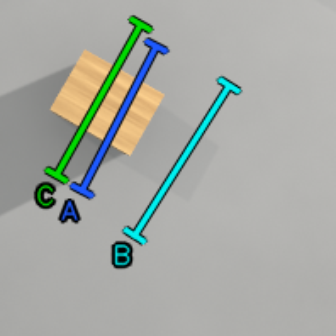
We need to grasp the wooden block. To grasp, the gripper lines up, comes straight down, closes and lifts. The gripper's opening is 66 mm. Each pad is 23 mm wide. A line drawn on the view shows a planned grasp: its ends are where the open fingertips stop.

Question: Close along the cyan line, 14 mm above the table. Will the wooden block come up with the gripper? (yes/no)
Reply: no
